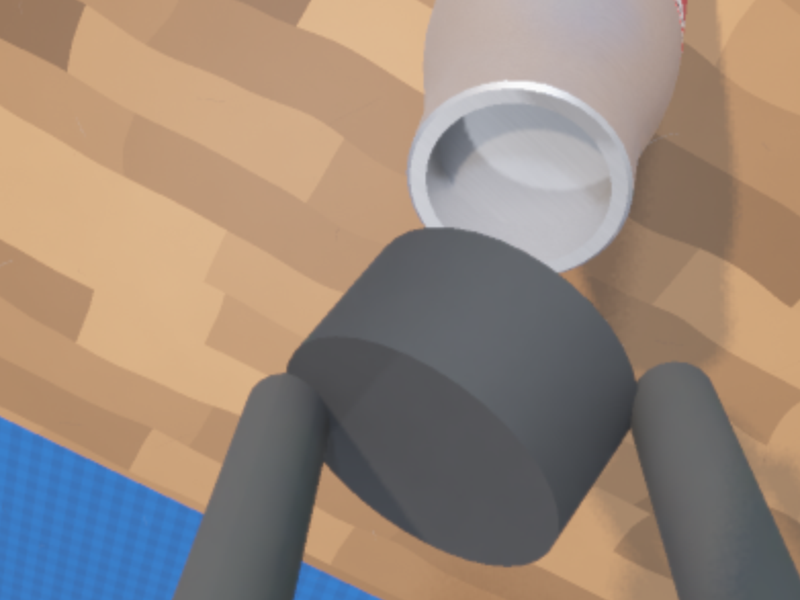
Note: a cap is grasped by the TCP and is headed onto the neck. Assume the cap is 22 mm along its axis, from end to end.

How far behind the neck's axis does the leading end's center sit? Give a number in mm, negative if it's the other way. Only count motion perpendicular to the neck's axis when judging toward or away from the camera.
-3.1
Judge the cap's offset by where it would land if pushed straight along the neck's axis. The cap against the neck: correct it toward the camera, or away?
away
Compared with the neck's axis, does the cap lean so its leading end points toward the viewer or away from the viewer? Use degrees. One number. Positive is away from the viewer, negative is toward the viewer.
-15
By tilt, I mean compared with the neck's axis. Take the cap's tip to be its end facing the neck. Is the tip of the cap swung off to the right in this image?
Yes.
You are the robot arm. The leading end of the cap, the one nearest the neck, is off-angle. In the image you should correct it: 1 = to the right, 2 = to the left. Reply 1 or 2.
2
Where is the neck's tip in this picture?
[517, 187]
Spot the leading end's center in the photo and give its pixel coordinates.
[501, 345]
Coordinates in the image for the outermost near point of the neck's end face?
[540, 91]
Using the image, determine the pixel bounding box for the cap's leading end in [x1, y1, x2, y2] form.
[374, 225, 638, 453]
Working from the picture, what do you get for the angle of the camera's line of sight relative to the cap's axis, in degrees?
56
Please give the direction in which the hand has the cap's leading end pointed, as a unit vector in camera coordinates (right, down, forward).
[0.55, -0.69, 0.48]
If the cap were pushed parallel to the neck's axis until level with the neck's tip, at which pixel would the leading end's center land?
[540, 175]
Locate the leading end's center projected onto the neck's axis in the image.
[473, 357]
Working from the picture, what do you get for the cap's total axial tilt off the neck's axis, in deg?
24
